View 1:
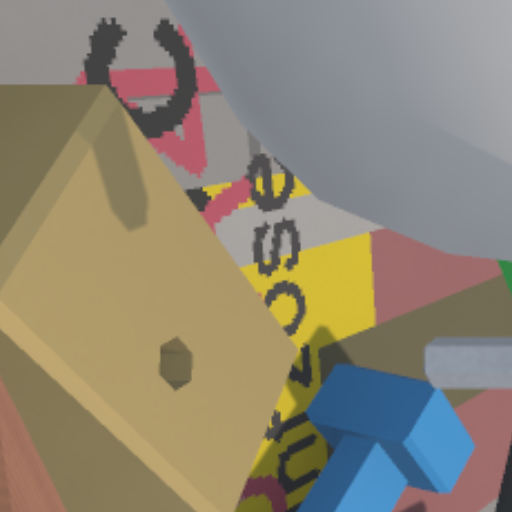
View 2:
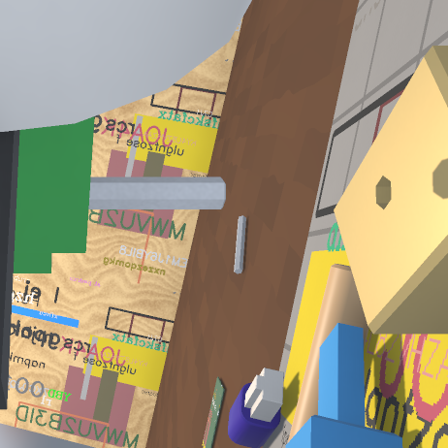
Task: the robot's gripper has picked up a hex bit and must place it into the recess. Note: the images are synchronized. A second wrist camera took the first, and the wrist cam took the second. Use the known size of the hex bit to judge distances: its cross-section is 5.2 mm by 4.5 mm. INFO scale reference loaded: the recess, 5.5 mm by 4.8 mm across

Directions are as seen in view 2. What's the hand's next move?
It's lined up and straight, so push it straight in.

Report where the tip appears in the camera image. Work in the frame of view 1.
(431, 362)

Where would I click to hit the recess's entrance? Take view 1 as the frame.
(176, 363)

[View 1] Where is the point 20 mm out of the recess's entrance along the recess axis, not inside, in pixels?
(376, 363)

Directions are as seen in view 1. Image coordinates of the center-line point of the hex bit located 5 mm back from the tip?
(481, 362)

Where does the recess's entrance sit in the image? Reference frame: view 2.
(383, 192)

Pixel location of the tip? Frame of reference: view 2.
(222, 193)

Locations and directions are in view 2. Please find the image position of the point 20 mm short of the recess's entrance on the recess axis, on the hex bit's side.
(257, 192)

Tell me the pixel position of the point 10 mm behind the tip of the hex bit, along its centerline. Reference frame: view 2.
(159, 193)

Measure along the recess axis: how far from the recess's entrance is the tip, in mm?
25.6 mm

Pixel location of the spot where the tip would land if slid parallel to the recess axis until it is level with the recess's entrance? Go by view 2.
(383, 193)

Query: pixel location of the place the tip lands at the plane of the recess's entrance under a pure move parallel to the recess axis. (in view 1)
(176, 362)
